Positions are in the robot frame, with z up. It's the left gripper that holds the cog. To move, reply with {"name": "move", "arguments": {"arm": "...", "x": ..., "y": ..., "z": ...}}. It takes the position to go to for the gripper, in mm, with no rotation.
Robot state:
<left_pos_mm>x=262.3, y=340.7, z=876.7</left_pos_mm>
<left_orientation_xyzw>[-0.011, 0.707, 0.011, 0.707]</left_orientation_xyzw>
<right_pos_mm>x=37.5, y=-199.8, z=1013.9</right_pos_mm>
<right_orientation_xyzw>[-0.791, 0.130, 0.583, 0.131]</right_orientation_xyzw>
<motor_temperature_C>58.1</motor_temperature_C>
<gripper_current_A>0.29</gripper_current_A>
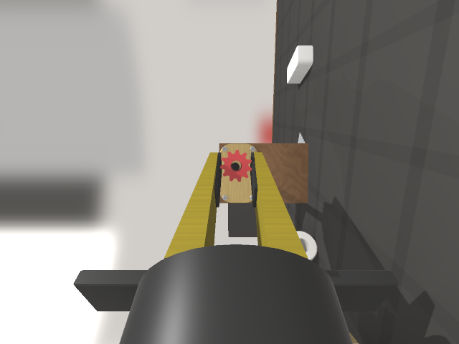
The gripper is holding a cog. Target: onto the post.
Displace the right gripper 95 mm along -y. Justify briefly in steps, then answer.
Now at x=37.5, y=-199.8, z=1013.9
Move by x=0.0, y=-95.0, z=0.0
x: 37.5 + 0.0 = 37.5
y: -199.8 - 95.0 = -294.8
z: 1013.9 + 0.0 = 1013.9
=> {"name": "move", "arguments": {"arm": "right", "x": 37.5, "y": -294.8, "z": 1013.9}}

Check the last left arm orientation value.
[-0.011, 0.707, 0.011, 0.707]
